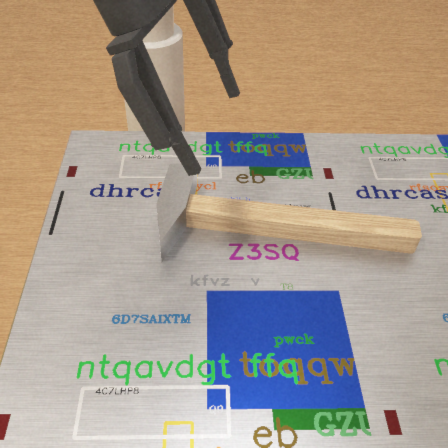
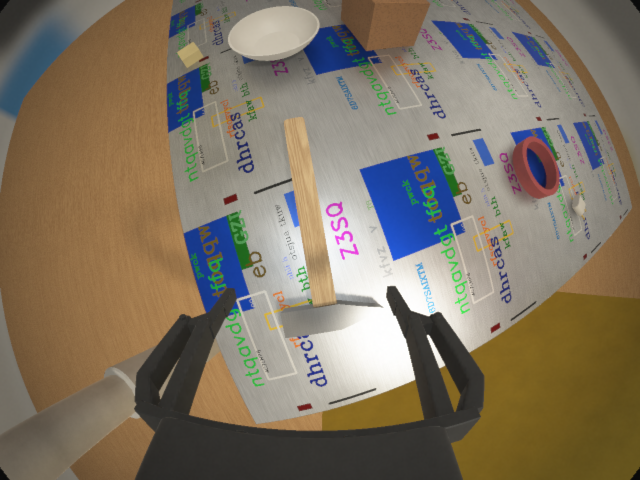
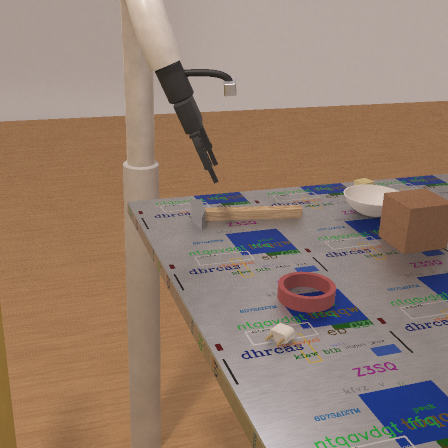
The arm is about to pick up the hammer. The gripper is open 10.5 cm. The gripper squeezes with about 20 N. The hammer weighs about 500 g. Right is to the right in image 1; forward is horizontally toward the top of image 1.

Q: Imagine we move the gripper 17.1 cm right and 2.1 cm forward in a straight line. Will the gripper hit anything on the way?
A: No
